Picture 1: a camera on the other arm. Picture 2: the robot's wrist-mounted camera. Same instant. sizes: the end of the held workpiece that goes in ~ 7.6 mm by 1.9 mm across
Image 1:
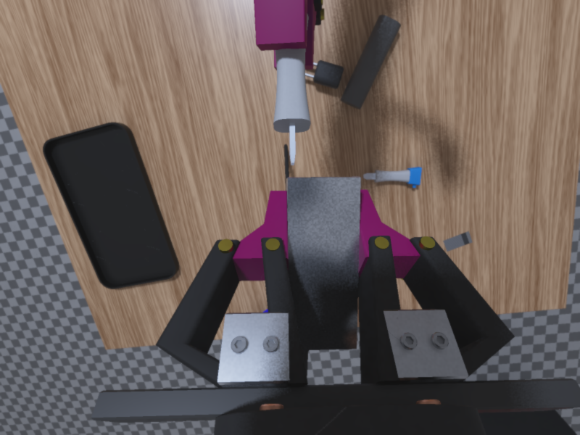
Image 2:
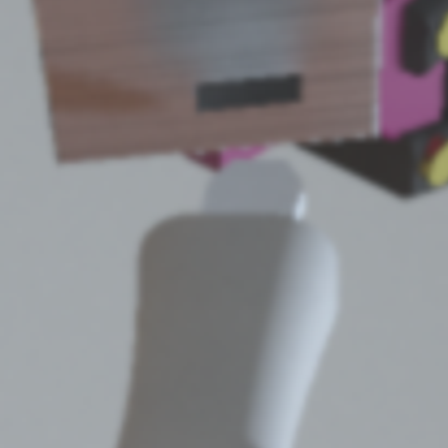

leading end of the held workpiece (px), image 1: (292, 164)
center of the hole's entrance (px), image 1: (301, 177)
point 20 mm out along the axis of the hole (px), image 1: (301, 122)
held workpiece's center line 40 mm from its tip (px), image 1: (290, 57)
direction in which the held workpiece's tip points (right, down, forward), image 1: [0.02, 1.00, -0.02]
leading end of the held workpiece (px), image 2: (260, 164)
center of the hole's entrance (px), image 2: (248, 93)
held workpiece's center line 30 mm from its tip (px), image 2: (207, 431)
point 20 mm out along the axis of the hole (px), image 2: (254, 254)
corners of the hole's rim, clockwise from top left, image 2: (193, 83), (301, 72), (302, 103), (195, 113)
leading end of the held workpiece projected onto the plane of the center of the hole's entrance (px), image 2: (258, 127)
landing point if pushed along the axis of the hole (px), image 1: (292, 177)
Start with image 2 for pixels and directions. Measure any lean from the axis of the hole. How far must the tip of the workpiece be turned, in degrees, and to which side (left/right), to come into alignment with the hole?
8.8 degrees, left
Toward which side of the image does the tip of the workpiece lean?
Right
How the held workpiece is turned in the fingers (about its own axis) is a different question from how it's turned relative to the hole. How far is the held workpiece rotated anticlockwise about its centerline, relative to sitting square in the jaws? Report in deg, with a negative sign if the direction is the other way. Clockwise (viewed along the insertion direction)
11.0
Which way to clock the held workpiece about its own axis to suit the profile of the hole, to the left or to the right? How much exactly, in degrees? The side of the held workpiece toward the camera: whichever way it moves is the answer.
left, 0.1°
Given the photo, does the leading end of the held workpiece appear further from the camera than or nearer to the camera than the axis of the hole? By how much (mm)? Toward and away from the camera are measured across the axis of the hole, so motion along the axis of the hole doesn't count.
further, 3.4 mm
